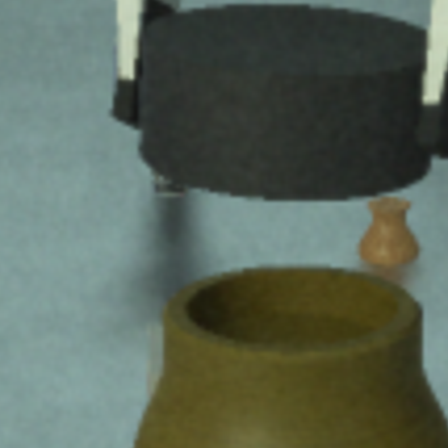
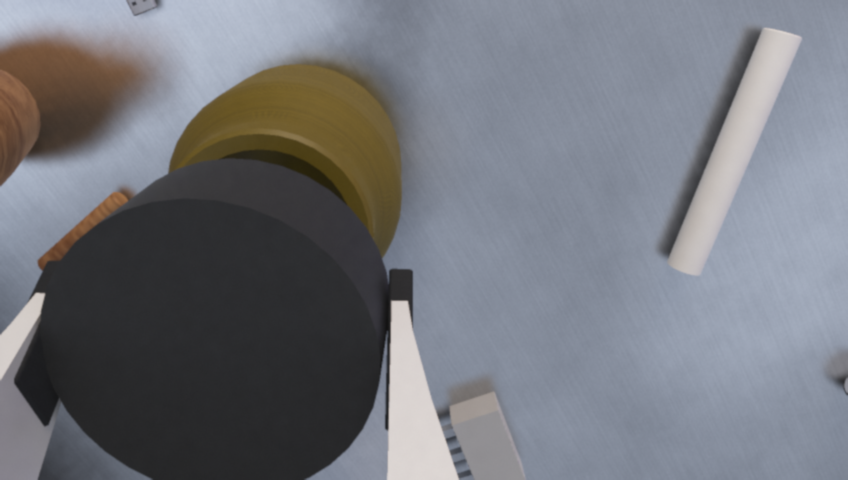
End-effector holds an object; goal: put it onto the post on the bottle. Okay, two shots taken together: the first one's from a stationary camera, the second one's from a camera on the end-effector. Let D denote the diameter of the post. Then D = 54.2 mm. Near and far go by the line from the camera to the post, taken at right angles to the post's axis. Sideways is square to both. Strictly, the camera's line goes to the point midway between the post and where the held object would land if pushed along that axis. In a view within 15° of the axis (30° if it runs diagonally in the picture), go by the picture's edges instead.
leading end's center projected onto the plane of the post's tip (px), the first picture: [286, 302]
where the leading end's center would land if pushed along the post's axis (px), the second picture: [273, 243]
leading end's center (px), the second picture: [248, 296]
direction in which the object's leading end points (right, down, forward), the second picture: [0.02, -0.37, 0.93]
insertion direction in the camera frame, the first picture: [0.04, 0.95, 0.30]

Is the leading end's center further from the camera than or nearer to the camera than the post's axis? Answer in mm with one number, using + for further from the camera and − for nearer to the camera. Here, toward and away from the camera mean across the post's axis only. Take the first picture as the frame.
2.4

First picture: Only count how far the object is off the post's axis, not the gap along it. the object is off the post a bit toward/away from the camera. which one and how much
away, 2.4 mm
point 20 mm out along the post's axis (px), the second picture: [250, 266]
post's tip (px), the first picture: [291, 306]
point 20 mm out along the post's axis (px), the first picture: [290, 215]

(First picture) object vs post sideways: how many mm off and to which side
1.1 mm, left

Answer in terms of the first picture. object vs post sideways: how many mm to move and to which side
1.1 mm, right

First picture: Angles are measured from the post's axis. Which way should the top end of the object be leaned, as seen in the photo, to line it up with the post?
Left

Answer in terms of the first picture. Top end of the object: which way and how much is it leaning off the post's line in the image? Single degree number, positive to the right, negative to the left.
3°
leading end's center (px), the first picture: [284, 157]
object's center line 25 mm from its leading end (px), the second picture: [211, 359]
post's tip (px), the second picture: [266, 236]

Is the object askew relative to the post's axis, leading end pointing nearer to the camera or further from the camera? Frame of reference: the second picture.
nearer

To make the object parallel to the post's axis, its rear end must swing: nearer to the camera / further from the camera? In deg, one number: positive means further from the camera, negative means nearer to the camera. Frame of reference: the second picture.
-3

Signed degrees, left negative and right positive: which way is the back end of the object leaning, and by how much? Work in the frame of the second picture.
-2°

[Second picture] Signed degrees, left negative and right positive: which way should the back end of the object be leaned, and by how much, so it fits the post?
+2°
